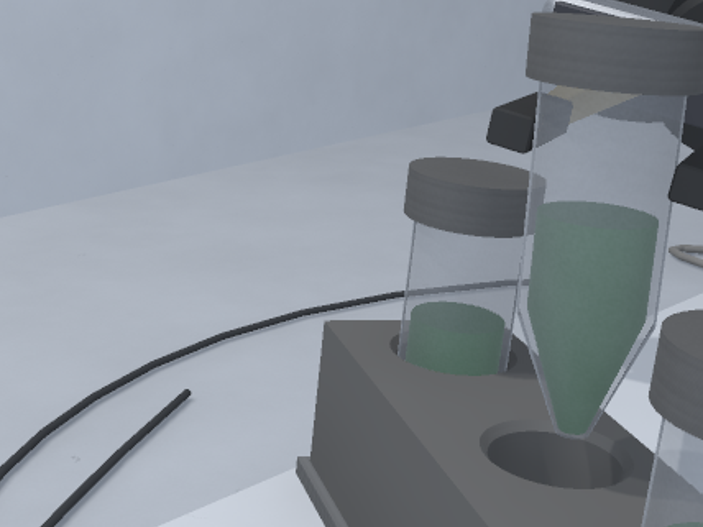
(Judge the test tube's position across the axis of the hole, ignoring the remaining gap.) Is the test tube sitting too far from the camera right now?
No
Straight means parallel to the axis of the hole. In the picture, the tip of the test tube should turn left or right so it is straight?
left
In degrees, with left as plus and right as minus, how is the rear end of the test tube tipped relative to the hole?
+2.6°
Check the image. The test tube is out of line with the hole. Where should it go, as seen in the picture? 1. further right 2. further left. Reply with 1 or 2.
2
